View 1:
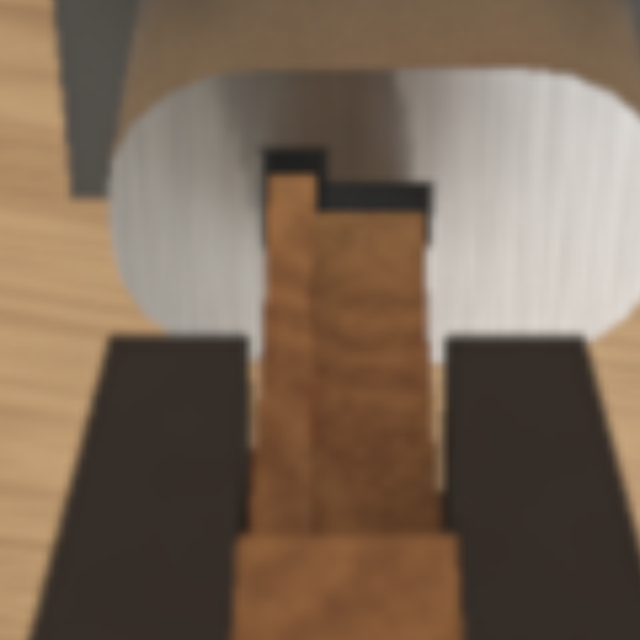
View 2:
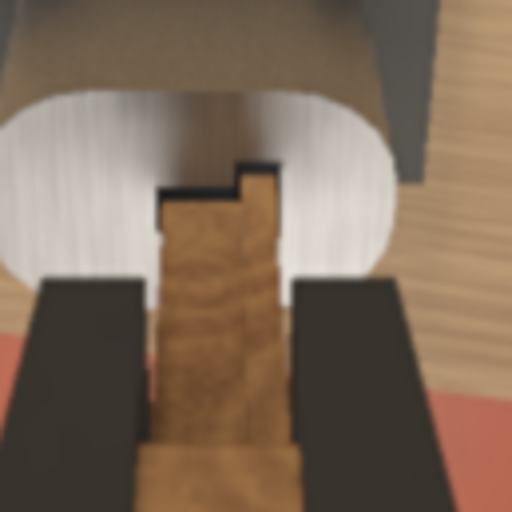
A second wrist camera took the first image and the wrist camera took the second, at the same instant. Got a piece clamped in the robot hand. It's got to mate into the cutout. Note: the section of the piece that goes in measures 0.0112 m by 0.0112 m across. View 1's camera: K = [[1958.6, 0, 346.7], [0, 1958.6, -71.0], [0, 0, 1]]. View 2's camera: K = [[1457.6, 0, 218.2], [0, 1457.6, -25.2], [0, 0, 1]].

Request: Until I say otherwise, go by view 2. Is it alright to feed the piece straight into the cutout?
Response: Yes. It's lined up and straight, so push it straight in.
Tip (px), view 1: (347, 233)
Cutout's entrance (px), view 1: (347, 214)
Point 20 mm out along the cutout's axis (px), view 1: (347, 409)
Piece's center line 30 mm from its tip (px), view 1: (347, 553)
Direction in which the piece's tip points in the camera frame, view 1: [0.00, -0.51, 0.86]
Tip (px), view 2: (218, 218)
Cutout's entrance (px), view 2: (218, 210)
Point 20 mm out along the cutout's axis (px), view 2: (218, 357)
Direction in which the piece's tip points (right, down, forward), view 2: [0.00, -0.51, 0.86]
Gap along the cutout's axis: 0.0016 m
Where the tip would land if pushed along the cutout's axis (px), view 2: (218, 207)
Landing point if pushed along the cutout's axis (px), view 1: (347, 219)
